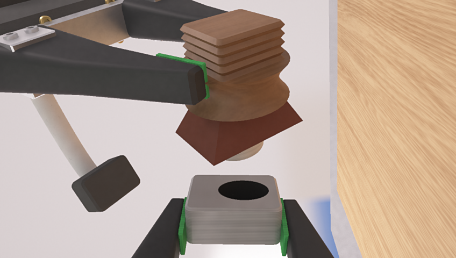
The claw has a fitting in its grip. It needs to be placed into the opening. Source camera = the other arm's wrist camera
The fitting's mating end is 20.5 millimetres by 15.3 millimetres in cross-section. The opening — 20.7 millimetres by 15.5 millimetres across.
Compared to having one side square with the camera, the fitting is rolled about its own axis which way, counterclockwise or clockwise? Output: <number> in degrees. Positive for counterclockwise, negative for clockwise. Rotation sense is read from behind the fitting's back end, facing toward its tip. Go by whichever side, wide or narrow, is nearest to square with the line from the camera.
34.7
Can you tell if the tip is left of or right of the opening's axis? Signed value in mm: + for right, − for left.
-1.4
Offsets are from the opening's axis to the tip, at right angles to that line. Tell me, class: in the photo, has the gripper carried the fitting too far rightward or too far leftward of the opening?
It has carried it too far leftward.
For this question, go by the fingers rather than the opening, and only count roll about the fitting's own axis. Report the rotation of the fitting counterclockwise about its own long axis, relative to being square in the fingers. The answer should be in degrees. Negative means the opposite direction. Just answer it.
-18.8
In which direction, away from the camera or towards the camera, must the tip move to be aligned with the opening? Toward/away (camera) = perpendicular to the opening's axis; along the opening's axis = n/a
Towards
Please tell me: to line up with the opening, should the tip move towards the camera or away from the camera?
Towards
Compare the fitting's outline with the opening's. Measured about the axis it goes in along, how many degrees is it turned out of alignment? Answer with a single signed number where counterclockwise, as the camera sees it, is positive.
+36.1 degrees
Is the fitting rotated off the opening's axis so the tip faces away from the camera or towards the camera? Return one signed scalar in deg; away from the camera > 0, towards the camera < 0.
12.4
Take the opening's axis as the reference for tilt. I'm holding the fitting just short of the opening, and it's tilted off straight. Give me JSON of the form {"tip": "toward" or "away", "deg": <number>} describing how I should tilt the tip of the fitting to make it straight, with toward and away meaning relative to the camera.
{"tip": "toward", "deg": 12.4}
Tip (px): (240, 148)
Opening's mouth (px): (243, 189)
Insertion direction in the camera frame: [0.00, 0.93, 0.36]
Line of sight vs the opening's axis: 59.1 degrees
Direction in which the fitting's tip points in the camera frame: [0.08, 0.83, 0.55]
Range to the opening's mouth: 14.4 cm
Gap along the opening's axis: 16.4 mm
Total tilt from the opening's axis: 13.1 degrees
